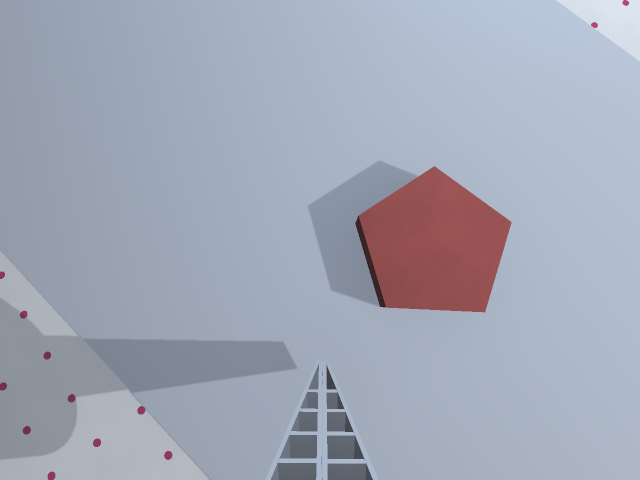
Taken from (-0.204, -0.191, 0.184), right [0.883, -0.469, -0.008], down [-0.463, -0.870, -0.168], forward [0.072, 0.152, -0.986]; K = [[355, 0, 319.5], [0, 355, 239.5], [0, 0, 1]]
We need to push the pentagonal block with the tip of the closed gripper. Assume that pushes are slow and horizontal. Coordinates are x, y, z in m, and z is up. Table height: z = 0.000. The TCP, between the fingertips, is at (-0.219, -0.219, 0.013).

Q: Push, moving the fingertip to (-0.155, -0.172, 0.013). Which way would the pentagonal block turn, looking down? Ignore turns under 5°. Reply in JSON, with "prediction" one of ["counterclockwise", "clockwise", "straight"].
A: {"prediction": "clockwise"}
